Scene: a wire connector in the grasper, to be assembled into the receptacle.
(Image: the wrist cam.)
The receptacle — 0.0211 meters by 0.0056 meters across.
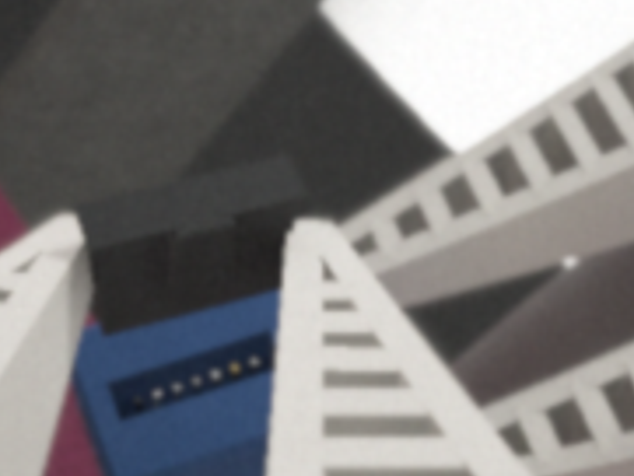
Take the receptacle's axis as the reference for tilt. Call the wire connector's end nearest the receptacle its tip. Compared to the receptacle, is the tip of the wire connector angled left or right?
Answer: Left.
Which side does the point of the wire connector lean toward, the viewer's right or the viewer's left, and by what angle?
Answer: The viewer's left, 4°
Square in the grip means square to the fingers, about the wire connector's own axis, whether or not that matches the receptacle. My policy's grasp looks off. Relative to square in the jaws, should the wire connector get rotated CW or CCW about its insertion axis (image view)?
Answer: CW
